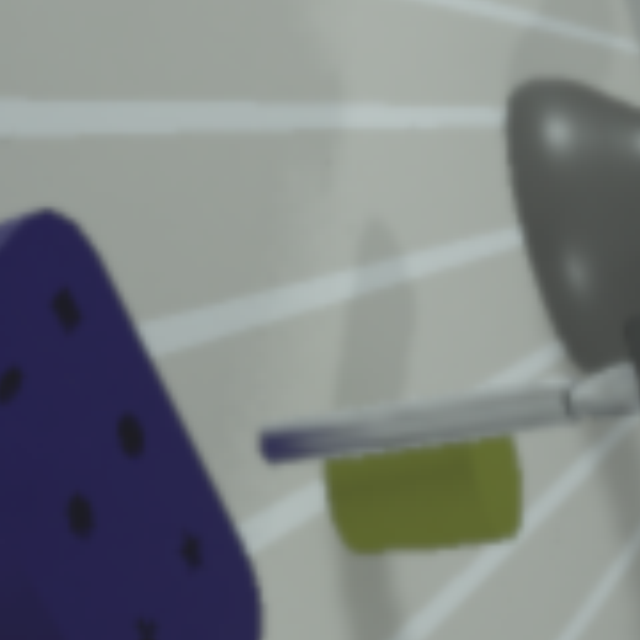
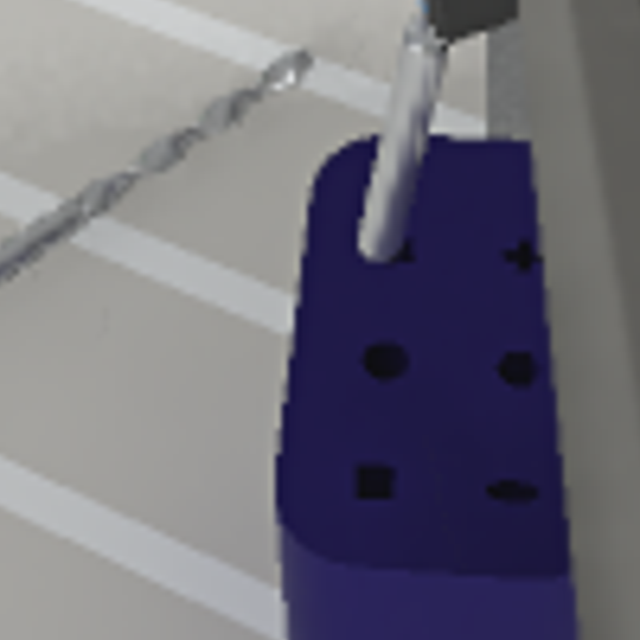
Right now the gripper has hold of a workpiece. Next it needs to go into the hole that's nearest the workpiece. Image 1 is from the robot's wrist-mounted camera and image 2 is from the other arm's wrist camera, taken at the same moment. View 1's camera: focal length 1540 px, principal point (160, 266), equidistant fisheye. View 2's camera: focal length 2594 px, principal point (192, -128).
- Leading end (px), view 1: (268, 443)
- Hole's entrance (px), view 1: (131, 436)
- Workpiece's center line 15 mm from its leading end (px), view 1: (440, 419)
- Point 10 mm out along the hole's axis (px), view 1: (243, 411)
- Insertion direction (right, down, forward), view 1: [-0.85, 0.24, 0.47]
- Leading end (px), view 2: (379, 246)
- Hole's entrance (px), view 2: (386, 360)
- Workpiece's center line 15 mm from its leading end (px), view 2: (406, 127)
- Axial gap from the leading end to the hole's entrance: 10.3 mm
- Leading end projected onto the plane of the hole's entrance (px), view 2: (381, 325)
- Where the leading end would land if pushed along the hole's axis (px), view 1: (152, 467)
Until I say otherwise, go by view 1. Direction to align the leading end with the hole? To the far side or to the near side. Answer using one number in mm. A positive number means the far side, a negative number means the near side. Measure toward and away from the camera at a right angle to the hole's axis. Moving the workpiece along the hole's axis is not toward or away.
-2.2
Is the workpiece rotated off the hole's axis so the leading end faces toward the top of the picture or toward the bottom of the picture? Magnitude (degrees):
3° up
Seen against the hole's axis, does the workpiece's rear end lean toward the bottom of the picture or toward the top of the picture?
Down
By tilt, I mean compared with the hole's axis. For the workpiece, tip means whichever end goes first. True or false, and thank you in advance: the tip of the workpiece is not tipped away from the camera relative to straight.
False
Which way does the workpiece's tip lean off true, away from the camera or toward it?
Away
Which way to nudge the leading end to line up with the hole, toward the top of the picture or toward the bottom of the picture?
Up
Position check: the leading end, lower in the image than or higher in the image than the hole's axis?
Lower
